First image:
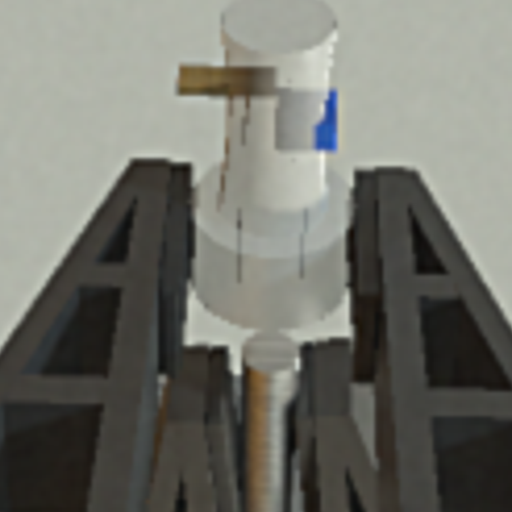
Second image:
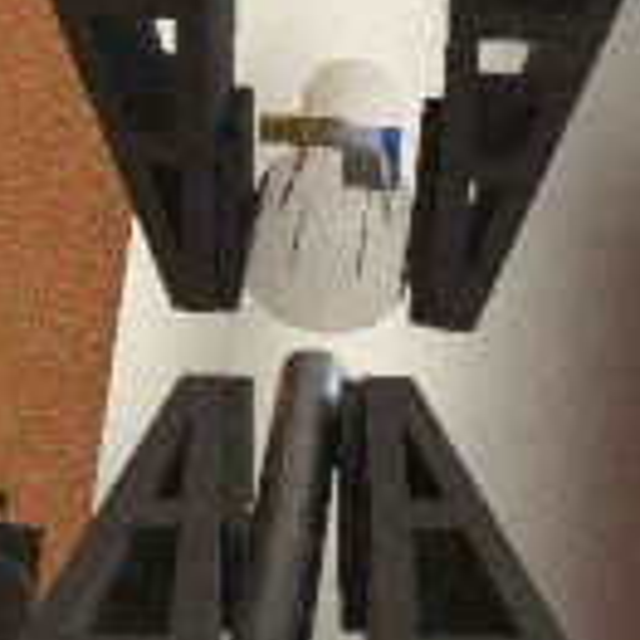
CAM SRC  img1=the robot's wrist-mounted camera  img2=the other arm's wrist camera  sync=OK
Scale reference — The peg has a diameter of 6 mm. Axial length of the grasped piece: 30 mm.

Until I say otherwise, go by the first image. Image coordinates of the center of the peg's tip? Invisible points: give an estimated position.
(270, 351)
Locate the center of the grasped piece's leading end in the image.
(269, 276)
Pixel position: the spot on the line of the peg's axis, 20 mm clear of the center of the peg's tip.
(276, 200)
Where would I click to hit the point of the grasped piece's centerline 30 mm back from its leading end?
(279, 22)
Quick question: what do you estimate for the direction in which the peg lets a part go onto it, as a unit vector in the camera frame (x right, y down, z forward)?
[-0.03, 0.87, 0.49]
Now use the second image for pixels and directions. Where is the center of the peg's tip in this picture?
(314, 376)
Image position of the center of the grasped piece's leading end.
(325, 266)
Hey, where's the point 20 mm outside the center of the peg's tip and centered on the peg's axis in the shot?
(335, 245)
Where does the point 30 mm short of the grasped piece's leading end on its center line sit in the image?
(353, 102)
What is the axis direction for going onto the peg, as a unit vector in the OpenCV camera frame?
[-0.09, 0.47, -0.88]
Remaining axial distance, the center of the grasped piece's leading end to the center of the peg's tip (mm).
12.6 mm
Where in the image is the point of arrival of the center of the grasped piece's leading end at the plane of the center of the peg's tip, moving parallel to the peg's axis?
(310, 351)
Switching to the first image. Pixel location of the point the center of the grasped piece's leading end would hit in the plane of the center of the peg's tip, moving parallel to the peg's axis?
(266, 370)
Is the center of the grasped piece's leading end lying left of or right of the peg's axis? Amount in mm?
left, 0.3 mm
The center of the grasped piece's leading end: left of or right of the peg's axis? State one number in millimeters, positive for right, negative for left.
-0.3
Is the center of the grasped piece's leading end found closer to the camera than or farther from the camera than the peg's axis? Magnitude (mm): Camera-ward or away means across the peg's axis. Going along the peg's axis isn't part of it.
closer, 2.7 mm
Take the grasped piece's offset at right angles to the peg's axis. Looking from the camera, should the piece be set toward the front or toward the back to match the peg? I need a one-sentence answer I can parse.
It should be set toward the back.
